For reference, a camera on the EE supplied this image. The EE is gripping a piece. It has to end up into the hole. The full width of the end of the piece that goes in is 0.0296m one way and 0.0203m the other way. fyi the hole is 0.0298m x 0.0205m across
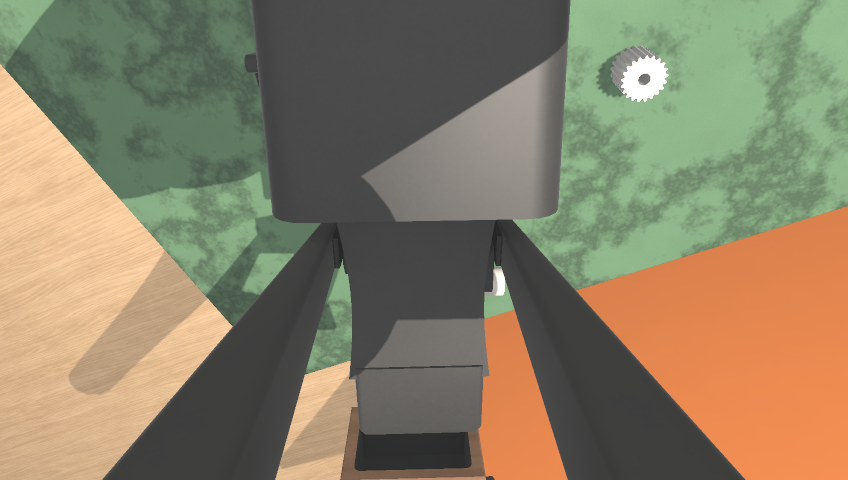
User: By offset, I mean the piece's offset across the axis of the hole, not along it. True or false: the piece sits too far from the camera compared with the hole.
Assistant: False
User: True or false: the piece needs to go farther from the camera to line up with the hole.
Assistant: True
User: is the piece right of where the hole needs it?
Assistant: yes
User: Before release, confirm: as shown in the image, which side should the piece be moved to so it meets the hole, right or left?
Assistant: Left
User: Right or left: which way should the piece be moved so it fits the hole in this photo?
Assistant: left
